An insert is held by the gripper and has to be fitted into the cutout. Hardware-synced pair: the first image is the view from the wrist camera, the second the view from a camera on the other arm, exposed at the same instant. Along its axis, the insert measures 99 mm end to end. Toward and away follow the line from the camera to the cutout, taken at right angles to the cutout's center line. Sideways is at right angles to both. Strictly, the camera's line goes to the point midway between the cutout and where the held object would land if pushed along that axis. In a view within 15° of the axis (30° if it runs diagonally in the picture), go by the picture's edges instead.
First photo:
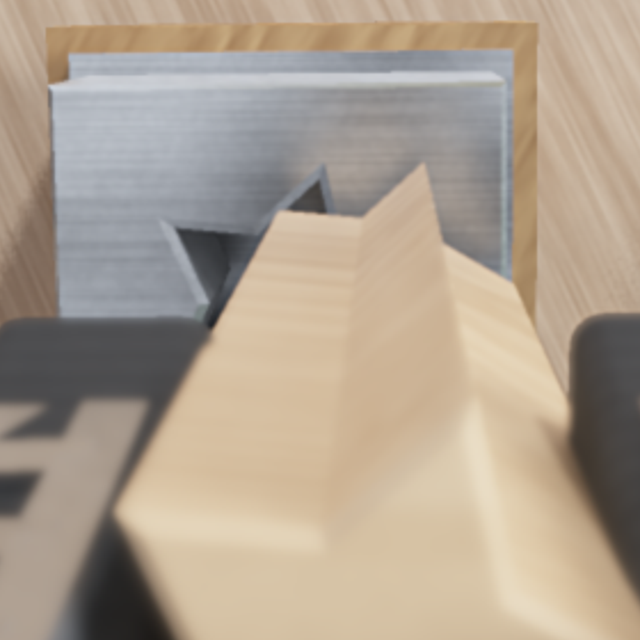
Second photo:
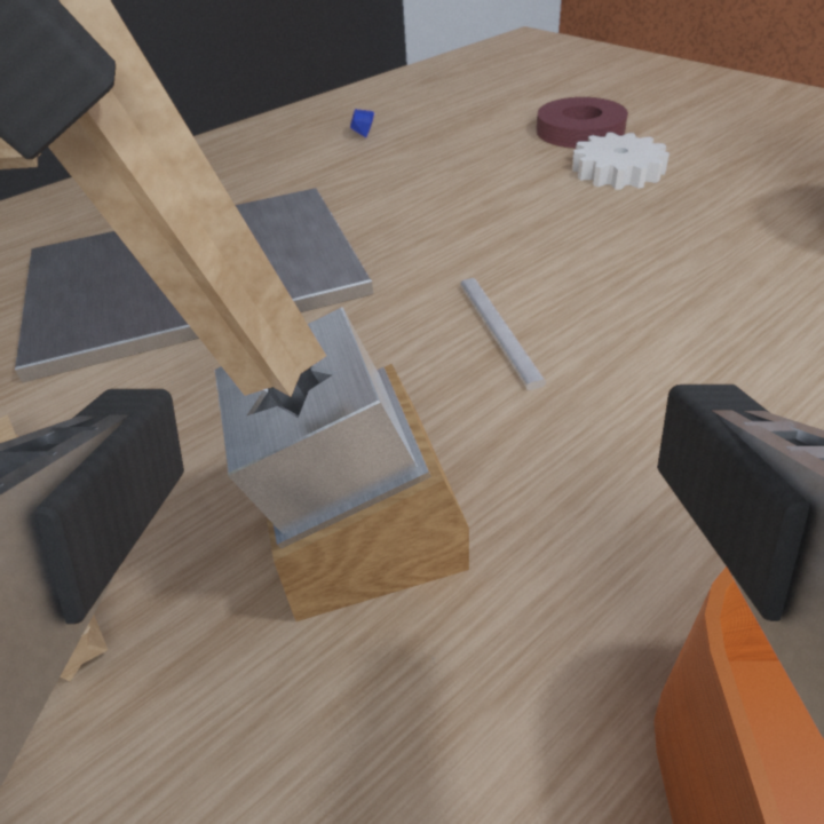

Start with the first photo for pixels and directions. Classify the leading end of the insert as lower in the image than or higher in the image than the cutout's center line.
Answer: higher
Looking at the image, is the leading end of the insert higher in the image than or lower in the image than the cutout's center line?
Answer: higher
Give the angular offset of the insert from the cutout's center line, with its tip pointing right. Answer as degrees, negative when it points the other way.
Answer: 0
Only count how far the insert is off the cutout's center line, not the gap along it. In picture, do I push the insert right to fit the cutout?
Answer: No
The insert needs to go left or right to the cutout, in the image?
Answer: Left
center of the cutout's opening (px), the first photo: (280, 304)
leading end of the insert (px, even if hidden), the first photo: (384, 284)
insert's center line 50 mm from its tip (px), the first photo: (382, 404)
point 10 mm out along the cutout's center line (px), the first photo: (273, 321)
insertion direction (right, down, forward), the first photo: [0.01, -0.18, 0.98]
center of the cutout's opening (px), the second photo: (289, 383)
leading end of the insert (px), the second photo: (284, 368)
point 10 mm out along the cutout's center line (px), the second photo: (268, 354)
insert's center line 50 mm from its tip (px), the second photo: (137, 155)
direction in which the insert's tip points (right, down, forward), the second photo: [0.33, 0.63, 0.71]
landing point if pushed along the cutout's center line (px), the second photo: (307, 401)
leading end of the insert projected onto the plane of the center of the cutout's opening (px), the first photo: (385, 267)
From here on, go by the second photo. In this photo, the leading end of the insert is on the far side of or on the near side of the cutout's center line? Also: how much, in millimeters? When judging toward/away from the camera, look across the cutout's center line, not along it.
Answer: near side, 9 mm
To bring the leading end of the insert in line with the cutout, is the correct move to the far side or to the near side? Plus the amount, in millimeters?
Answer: far side, 9 mm
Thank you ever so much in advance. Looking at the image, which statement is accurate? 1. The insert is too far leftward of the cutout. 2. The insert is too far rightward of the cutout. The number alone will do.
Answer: 2
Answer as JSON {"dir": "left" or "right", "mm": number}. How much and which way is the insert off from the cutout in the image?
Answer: {"dir": "right", "mm": 1}
